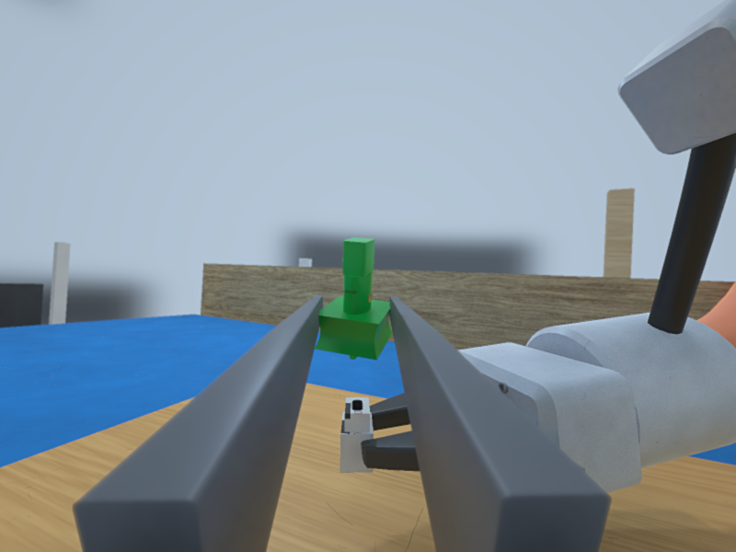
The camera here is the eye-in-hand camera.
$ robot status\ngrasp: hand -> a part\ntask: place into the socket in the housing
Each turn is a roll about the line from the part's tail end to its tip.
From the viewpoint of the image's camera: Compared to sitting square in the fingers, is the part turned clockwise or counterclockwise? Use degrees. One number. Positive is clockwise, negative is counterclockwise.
18
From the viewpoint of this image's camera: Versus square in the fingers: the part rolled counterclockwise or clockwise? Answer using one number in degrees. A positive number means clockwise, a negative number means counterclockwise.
18
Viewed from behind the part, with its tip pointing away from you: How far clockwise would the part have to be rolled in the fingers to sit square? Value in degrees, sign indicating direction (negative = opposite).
-18
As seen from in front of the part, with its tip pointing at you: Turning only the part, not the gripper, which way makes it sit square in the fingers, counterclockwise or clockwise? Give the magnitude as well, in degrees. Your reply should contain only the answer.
clockwise, 18°
